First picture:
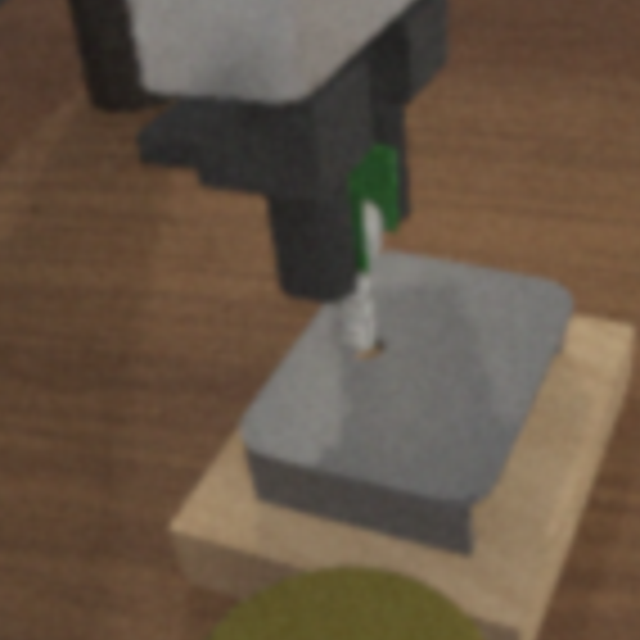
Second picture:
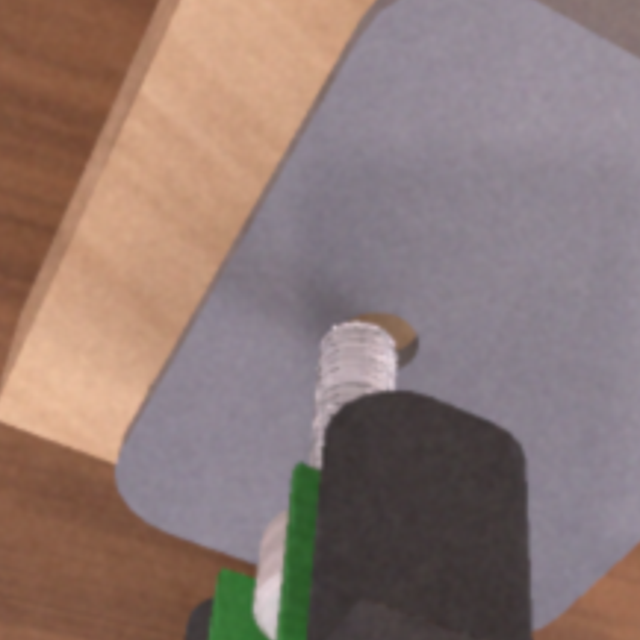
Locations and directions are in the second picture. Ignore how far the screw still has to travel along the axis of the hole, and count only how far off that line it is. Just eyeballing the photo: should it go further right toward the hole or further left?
It should go further right.
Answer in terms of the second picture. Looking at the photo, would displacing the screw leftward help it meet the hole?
No
